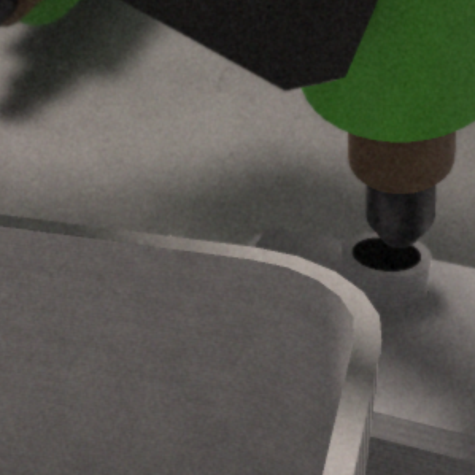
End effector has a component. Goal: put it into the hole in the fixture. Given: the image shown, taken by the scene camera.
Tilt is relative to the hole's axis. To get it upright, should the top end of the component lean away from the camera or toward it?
away
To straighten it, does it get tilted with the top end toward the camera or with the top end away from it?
Top away
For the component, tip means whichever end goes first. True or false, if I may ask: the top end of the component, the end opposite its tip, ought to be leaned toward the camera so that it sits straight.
False
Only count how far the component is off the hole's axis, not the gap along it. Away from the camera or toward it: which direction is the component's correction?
Away from the camera.
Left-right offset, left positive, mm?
-1 mm
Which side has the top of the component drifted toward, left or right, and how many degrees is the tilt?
Left, 4°
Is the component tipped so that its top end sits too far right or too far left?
left
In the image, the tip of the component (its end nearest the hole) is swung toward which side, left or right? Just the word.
right
